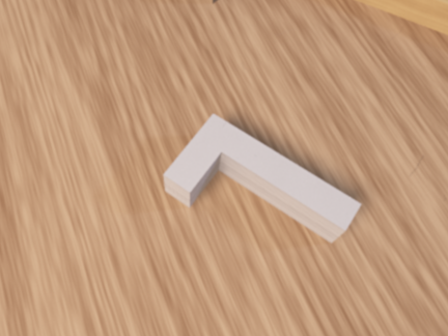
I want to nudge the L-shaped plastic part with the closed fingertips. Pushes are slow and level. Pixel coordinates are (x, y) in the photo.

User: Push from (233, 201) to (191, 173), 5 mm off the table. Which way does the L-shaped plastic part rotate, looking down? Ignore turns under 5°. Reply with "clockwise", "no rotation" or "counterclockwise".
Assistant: clockwise
